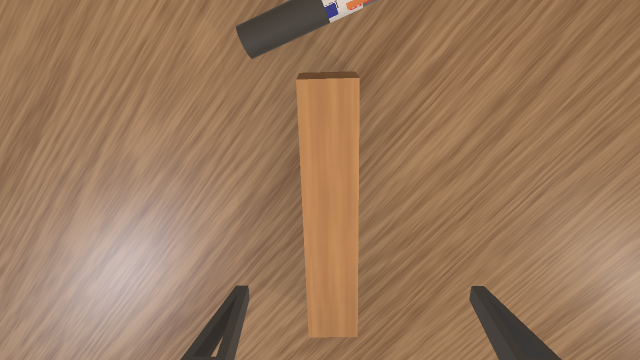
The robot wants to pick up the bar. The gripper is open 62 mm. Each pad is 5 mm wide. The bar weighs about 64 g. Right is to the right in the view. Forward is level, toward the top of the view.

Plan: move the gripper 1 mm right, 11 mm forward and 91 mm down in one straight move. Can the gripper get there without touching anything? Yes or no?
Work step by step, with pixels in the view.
Path of the gripper's tip: [359, 292] to [347, 156]
Height above the table: 111 mm to 21 mm
Nothing is in the way.
Answer: Yes
